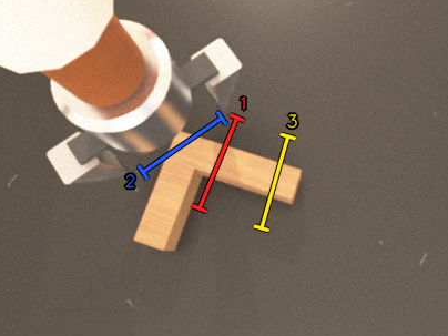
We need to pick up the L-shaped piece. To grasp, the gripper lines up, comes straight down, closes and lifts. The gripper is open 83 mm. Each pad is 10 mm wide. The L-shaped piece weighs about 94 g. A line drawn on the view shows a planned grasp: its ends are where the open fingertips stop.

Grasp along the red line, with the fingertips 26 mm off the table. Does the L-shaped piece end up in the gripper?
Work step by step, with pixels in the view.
Open fingertips: [199, 208] and [237, 117]
Way in: clear.
The fingers overlap it by 8 mm from their tips.
Width at the pads: 25 mm
Once gripped, the pads press on it head-on.
Weight: about 94 g
Center of mass: [210, 182], 19 mm horizontally from the middle of where it's gripped
The pads can hold that.
Answer: Yes
